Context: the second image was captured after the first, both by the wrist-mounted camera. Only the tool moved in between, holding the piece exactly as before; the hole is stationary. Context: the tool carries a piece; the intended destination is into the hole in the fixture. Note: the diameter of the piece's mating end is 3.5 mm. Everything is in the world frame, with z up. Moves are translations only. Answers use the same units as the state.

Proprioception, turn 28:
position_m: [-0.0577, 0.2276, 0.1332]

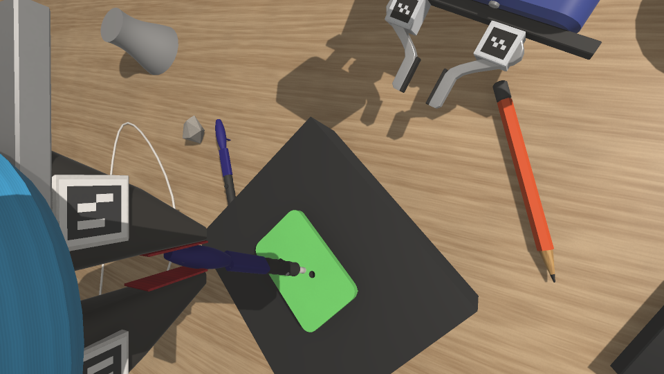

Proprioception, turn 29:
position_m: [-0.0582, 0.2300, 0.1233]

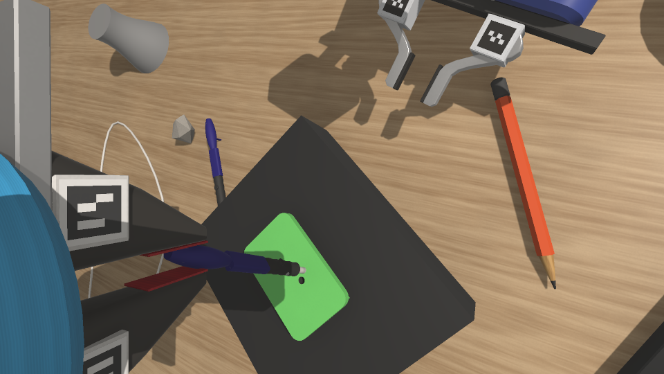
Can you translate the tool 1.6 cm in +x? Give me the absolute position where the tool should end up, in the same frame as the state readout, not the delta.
[-0.0422, 0.2300, 0.1233]
